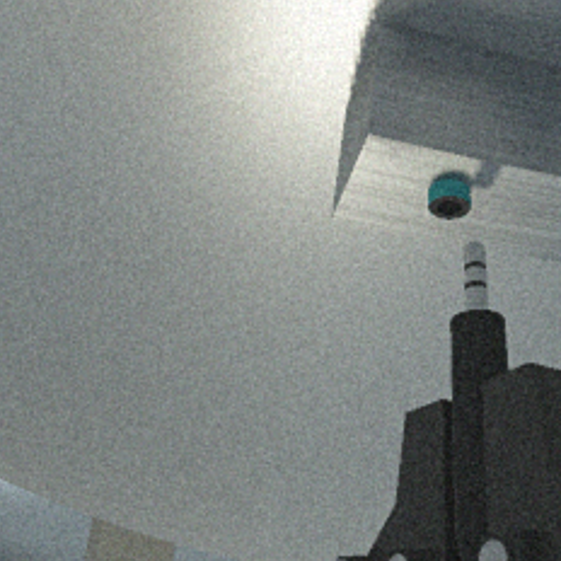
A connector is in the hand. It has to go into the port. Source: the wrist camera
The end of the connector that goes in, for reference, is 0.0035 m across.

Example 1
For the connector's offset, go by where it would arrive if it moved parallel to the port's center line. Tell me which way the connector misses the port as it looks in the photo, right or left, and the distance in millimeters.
Right, 3.8 millimeters
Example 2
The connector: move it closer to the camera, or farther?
Closer
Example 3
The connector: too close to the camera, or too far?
Too far
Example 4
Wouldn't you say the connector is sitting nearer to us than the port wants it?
No
